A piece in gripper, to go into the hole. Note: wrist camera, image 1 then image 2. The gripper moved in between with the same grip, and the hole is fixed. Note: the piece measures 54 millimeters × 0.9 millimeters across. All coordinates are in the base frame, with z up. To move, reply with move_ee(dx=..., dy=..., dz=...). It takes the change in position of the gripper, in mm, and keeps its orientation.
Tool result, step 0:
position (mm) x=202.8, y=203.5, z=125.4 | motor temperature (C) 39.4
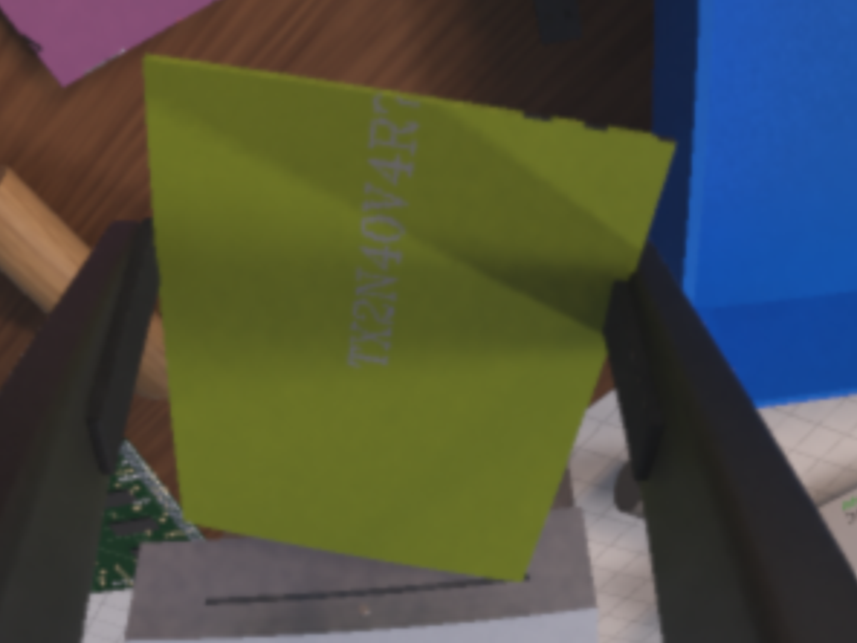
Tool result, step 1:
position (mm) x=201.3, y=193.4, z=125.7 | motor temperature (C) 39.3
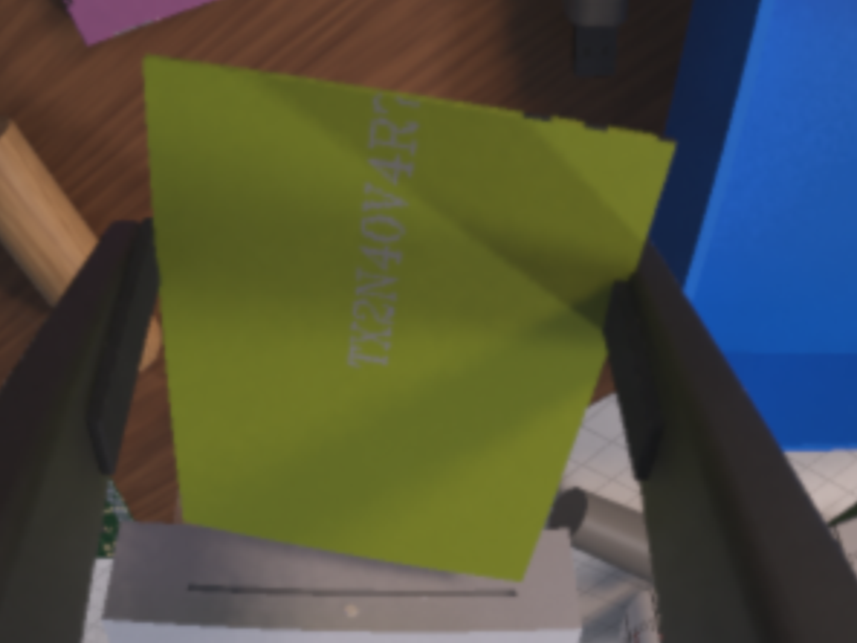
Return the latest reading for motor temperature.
39.3 C

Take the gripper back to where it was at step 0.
move_ee(dx=1.5, dy=10.1, dz=-0.3)
